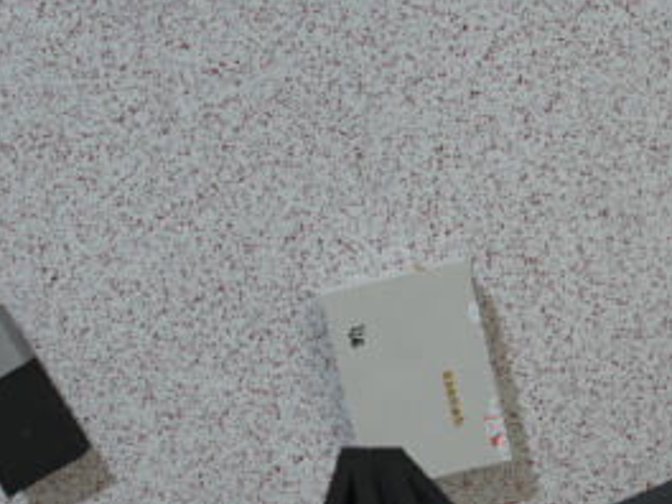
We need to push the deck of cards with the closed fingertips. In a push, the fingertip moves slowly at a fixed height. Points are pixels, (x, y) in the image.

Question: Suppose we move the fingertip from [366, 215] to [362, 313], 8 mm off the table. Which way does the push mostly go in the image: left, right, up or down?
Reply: down

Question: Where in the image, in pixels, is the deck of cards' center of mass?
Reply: [413, 373]

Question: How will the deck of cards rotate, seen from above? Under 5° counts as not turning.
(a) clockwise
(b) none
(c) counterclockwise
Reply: c
